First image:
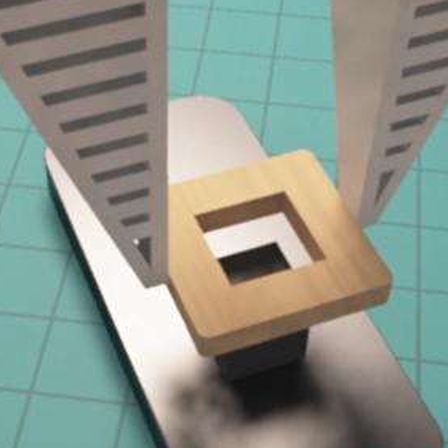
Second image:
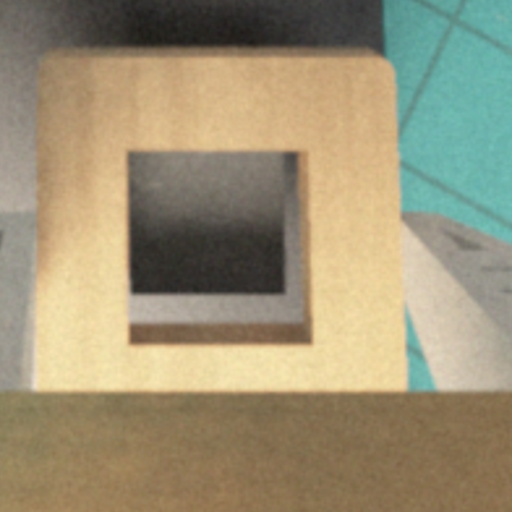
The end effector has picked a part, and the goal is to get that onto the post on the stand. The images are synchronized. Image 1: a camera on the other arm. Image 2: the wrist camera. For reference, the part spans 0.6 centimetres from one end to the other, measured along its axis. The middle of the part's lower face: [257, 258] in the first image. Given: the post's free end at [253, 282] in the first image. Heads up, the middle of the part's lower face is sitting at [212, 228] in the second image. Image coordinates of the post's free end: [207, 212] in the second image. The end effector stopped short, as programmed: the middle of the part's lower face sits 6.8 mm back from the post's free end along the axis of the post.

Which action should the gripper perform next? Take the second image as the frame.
It's lined up and straight, so push it straight on.

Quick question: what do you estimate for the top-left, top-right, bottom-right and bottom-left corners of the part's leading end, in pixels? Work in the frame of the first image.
[131, 217], [305, 170], [392, 303], [200, 361]

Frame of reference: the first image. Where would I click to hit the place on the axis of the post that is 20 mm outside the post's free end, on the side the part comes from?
[259, 203]

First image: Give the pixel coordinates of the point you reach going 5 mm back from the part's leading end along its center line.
[258, 239]

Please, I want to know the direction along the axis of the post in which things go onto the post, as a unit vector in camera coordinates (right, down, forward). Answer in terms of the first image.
[0.00, 0.65, 0.76]

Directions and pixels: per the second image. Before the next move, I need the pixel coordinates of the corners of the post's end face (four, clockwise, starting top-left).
[129, 131], [282, 131], [286, 295], [130, 295]

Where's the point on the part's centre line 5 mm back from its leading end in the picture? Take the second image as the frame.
[218, 244]

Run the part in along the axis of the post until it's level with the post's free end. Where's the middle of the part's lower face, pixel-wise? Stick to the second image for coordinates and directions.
[205, 208]

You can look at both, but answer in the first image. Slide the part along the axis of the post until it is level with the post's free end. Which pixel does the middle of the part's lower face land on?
[255, 284]
